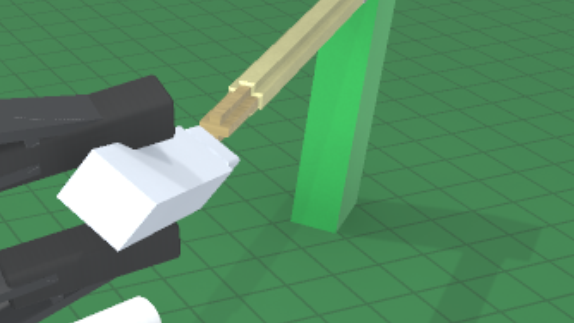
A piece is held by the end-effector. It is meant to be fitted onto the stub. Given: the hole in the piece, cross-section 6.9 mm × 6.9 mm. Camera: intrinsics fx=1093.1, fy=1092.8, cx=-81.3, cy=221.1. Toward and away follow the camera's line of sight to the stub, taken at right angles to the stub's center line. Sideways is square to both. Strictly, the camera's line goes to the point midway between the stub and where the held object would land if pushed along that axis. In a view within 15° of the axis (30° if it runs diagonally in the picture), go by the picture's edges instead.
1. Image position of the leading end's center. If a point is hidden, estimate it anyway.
(202, 162)
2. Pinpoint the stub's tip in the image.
(213, 129)
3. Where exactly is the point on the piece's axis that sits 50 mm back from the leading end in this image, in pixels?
(115, 196)
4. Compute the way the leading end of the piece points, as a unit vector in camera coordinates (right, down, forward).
[0.49, -0.15, 0.86]
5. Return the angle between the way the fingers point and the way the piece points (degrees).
57°
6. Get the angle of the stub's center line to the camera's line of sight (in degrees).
32°
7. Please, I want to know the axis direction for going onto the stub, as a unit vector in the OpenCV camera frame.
[0.57, -0.44, 0.69]
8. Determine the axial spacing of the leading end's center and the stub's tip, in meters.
0.0197 m
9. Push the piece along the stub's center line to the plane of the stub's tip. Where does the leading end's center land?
(239, 124)
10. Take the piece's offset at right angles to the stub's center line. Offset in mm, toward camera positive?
4.9 mm
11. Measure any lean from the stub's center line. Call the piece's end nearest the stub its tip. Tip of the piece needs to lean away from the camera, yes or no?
No
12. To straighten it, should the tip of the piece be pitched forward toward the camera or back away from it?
The tip should be pitched forward toward the camera.
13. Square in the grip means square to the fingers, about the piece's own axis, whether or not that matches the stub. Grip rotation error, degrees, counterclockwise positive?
-30°
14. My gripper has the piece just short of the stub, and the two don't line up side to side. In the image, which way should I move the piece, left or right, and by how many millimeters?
Left, 3.1 mm
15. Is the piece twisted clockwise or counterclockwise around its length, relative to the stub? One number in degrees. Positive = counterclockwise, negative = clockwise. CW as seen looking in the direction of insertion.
-27
